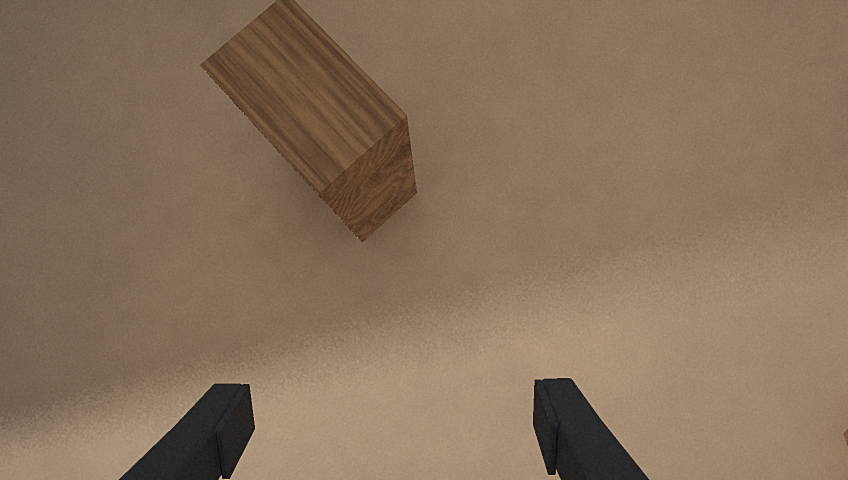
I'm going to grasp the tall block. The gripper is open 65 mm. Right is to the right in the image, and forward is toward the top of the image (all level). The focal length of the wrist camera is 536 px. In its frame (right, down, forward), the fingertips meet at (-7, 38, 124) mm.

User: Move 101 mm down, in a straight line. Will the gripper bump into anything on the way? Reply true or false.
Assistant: false

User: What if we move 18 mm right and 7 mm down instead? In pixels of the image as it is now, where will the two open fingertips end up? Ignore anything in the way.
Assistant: (335, 401) and (601, 397)

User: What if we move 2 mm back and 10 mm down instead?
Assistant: (265, 408) and (526, 404)
